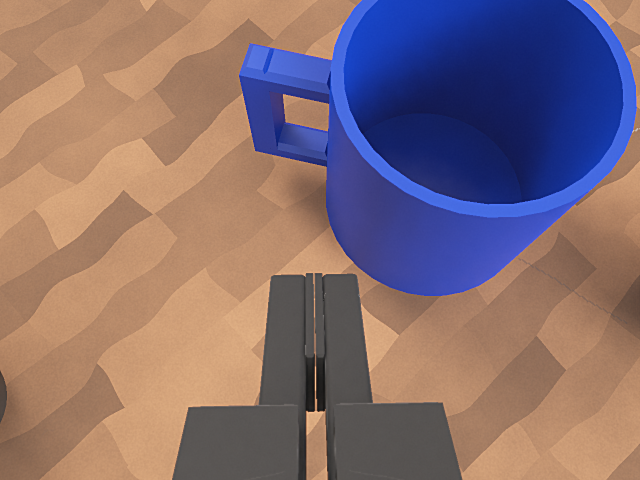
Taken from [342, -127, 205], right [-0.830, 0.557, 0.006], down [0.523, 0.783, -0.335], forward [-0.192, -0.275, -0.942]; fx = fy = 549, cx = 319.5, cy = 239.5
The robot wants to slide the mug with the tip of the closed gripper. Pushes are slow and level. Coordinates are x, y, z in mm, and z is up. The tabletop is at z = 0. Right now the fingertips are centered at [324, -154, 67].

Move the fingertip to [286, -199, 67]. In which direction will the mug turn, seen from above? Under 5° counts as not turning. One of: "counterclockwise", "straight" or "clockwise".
clockwise

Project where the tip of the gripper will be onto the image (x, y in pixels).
[337, 103]

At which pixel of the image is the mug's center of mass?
[427, 155]

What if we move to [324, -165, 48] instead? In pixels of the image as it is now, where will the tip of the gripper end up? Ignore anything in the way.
[293, 283]

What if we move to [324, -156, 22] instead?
[311, 325]

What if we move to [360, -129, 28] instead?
[262, 463]

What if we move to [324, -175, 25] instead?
[280, 278]

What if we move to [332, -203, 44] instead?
[209, 205]

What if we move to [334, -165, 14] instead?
[273, 326]

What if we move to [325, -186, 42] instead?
[257, 236]
